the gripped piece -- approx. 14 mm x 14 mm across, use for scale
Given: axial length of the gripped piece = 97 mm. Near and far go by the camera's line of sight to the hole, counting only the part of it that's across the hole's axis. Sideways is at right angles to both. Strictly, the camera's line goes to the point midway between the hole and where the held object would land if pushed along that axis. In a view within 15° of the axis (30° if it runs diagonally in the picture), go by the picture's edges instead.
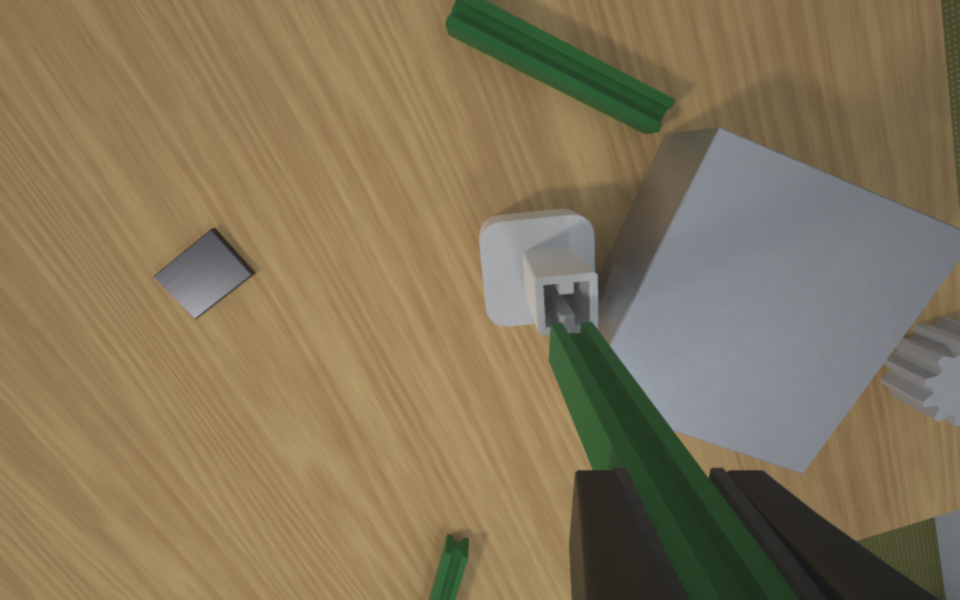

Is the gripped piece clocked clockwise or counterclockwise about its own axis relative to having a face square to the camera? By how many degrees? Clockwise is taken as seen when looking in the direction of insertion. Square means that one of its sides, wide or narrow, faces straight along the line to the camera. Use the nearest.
Clockwise, 30°

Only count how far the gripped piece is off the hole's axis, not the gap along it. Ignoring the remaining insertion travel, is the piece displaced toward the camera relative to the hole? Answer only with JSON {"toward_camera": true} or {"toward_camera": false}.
{"toward_camera": false}

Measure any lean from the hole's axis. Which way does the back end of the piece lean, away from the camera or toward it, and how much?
Away from the camera, 2 degrees.

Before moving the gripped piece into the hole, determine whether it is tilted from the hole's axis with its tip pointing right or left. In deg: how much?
Left, 1°

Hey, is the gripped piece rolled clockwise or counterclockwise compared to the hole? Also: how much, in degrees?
Clockwise, 6°

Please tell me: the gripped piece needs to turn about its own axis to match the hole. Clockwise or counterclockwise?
Counterclockwise

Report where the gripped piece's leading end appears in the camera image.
[569, 340]

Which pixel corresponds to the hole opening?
[567, 304]

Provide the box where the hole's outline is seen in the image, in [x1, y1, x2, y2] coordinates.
[543, 281, 590, 327]

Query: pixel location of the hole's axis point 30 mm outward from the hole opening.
[588, 339]

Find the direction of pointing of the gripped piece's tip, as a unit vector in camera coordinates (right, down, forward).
[-0.04, -0.33, 0.94]

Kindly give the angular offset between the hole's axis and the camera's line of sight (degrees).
22°

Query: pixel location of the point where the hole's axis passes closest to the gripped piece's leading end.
[569, 309]

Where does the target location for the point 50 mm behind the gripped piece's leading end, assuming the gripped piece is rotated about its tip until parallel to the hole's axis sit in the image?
[613, 429]

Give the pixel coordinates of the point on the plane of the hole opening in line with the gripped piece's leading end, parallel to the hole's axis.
[566, 335]
